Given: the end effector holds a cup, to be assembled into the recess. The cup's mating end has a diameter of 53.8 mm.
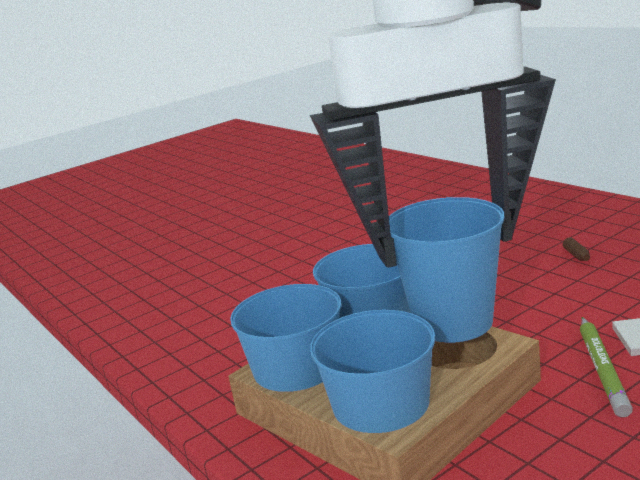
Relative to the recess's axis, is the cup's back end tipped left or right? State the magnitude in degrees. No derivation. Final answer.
0 degrees
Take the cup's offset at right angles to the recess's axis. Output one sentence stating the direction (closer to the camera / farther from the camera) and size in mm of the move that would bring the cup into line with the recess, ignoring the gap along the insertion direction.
Move it 3 mm farther from the camera.
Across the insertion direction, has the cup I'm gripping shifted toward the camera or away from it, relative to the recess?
It has shifted toward the camera.
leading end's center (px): (453, 322)
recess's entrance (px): (455, 346)
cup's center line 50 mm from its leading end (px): (447, 256)
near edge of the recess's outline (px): (457, 368)
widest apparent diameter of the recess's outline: 82 px
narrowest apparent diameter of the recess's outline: 42 px
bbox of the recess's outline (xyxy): [415, 326, 497, 368]
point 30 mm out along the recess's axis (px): (452, 309)
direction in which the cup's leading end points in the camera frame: [0.15, 0.92, 0.37]
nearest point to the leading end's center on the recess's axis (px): (453, 320)
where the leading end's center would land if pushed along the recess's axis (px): (455, 348)
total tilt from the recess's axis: 0 degrees
